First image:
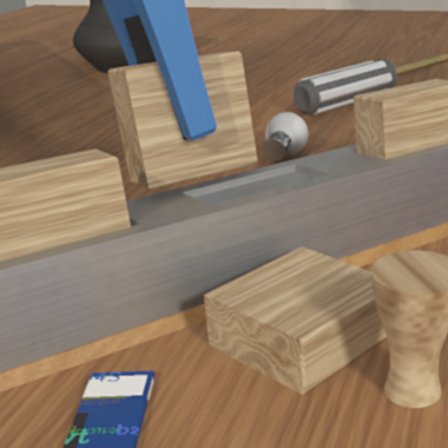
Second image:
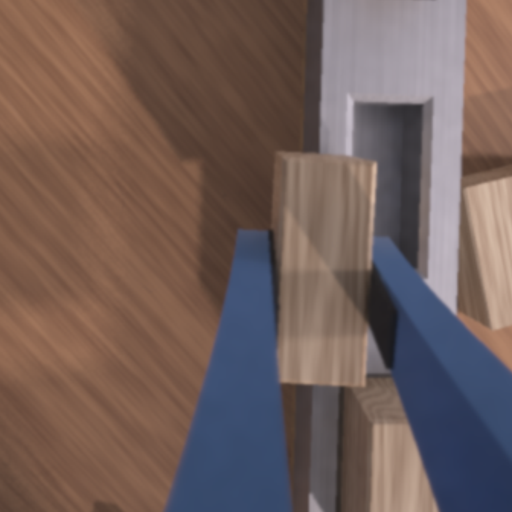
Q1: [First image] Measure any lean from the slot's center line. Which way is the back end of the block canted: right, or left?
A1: It's canted left.
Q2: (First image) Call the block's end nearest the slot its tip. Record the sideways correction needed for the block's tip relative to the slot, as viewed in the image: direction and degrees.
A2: Left, 2°
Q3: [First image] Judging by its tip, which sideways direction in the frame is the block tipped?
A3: Right
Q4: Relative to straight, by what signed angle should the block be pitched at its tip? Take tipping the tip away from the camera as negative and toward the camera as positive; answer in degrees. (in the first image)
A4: -4°
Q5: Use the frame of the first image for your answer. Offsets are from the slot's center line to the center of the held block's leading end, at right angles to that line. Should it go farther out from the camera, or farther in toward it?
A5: Farther in toward the camera, 13.3 mm.
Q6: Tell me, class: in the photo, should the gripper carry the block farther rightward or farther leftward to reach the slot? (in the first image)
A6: It should carry it farther rightward.
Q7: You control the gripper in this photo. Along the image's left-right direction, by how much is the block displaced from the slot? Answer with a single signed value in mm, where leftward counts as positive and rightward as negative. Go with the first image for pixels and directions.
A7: +21.4 mm
